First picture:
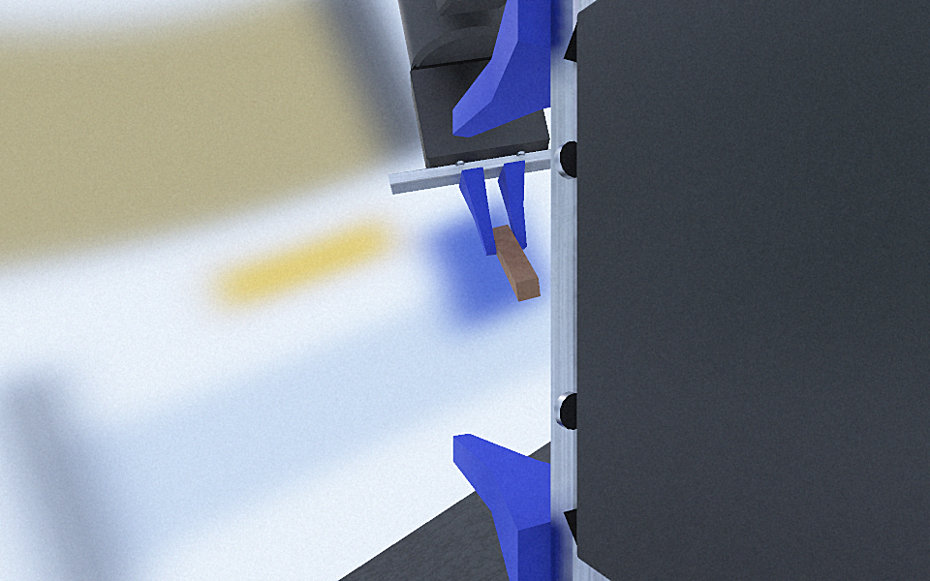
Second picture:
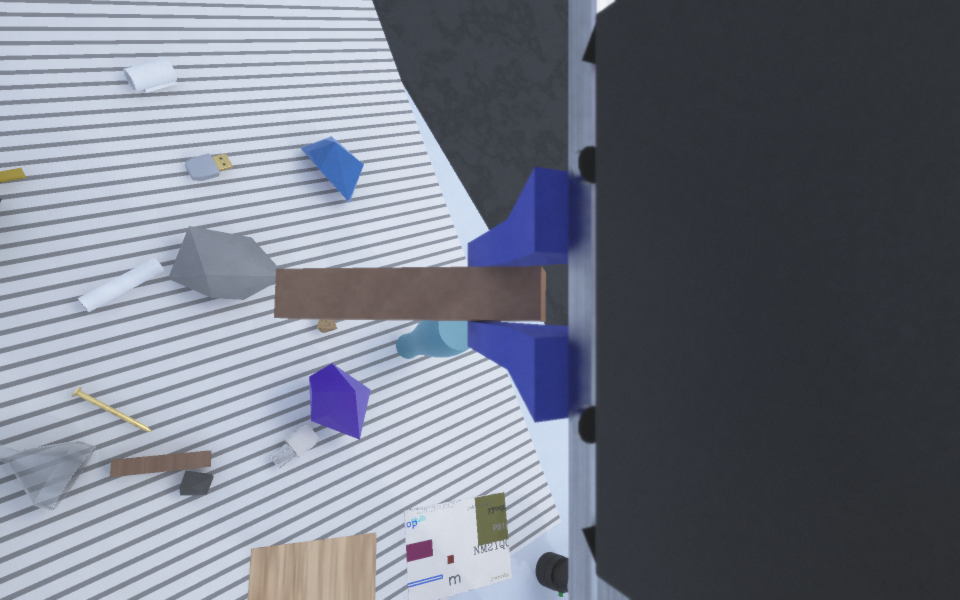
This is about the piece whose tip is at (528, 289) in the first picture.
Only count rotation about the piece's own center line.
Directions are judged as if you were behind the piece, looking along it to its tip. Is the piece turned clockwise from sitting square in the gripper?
Yes
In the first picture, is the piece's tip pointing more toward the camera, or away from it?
Toward
